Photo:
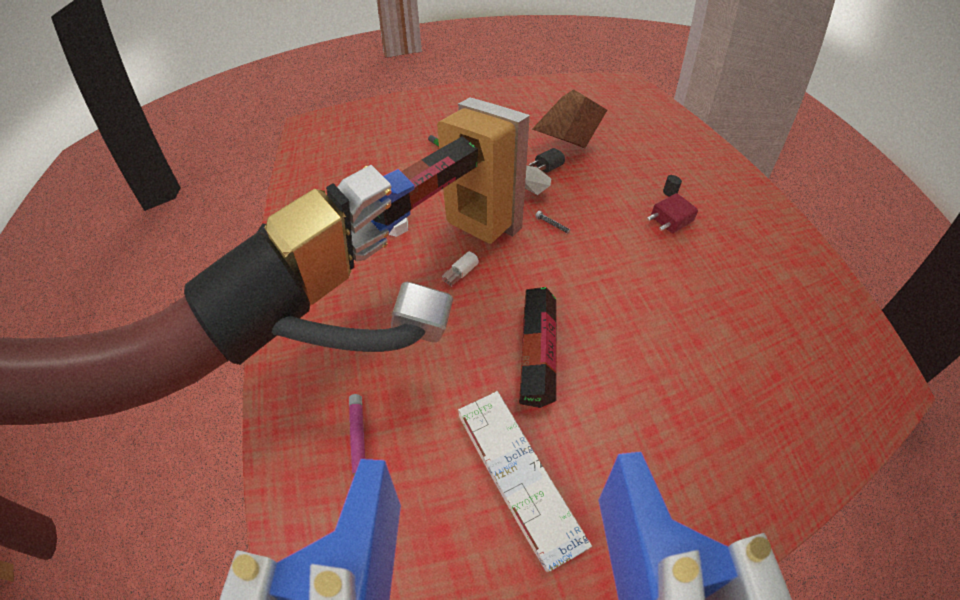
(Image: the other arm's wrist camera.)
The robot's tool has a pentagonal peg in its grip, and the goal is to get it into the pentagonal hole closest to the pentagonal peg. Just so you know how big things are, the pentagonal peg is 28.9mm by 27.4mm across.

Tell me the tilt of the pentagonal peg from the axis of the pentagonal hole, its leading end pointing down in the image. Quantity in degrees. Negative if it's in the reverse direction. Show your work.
Leading end at (467,152)
50 mm back along its center line: (424,178)
If it were straight, that would be at (427,179)
The difference has a component of 2.8 px up in the image
At about 1.27 px/mm, that's 2.8 / 1.27 = 2.2 mm
Its rear end leans asin(2.2 / 50) = 3° that way, so its leading end points down in the image
So: +3

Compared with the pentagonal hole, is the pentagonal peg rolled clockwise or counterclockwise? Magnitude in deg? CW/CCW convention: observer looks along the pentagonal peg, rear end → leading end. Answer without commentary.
clockwise, 20°

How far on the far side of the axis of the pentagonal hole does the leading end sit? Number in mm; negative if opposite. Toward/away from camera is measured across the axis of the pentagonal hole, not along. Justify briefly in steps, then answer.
Leading end at (467,152), pentagonal hole at (469,150)
Gap along the axis ≈ 3.3 mm
Pushed straight in, it lands at (470,150)
Its miss has a component of 0.3 px toward the camera
Scale that way ≈ 0.78 px/mm
Offset = 0.3 / 0.78 = 0.4 mm
So: -0.4

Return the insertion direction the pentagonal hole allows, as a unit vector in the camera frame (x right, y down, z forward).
[0.61, -0.63, 0.48]

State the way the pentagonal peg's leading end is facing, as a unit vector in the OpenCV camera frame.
[0.66, -0.60, 0.46]

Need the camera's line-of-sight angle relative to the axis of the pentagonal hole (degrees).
49°

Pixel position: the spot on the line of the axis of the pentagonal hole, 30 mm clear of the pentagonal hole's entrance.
(446,165)

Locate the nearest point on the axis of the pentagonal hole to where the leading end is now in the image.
(467,151)
